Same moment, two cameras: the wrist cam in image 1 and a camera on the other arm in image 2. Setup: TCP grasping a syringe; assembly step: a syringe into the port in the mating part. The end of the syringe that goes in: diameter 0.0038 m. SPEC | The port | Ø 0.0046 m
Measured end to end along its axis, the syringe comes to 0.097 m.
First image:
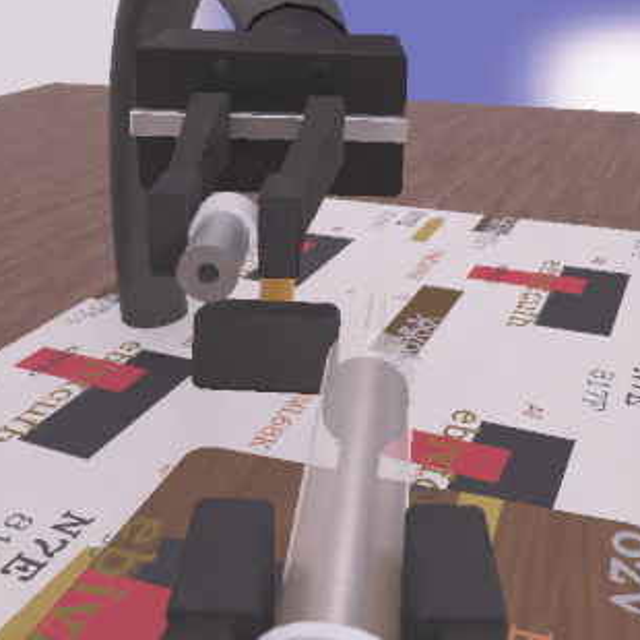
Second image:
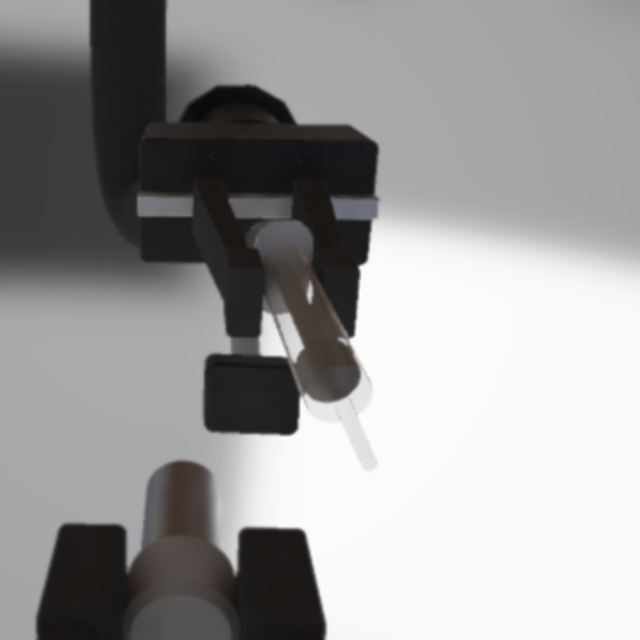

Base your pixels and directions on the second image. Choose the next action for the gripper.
Swing the syringe's back end 3 degrees right and 9 degrees farther from the camera, pivoting on its tip. Move the syringe 33.8 mm left and 8.5 mm closer to the camera. Then slide it straight in.
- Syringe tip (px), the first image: [378, 296]
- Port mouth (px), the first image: [207, 274]
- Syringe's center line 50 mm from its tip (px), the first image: [354, 496]
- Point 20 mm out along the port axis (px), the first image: [188, 319]
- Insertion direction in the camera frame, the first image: [0.01, -0.26, 0.96]
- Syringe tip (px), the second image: [370, 465]
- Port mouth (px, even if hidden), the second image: [182, 492]
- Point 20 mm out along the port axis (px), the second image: [183, 429]
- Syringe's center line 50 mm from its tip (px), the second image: [307, 325]
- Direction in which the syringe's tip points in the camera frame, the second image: [0.07, 0.42, -0.91]
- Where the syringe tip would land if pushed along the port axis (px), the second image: [384, 500]
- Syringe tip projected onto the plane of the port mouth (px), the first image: [377, 274]
